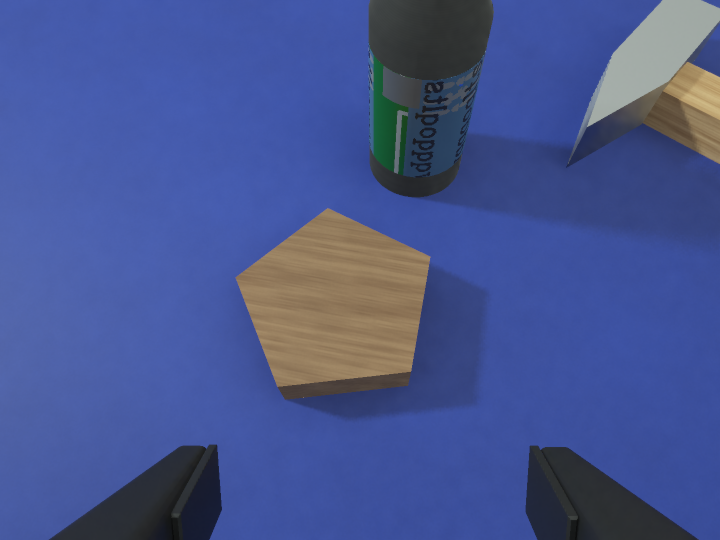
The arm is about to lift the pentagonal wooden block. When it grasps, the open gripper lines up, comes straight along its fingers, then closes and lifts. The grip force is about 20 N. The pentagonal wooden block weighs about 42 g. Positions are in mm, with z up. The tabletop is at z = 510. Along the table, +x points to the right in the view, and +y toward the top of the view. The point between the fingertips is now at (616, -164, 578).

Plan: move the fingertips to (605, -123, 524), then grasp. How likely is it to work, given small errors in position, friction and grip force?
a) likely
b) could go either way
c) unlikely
b

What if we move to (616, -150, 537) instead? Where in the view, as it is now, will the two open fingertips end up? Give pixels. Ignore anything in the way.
(258, 444) and (487, 444)

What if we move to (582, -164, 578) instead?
(76, 477) and (380, 478)

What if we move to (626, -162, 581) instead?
(257, 465) and (570, 467)

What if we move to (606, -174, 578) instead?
(170, 519) and (486, 521)

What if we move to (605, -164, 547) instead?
(208, 489) and (459, 490)

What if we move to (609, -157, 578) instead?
(192, 445) and (491, 446)

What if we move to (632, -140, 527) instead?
(312, 417) and (525, 418)

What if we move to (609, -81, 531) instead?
(258, 260) and (445, 259)
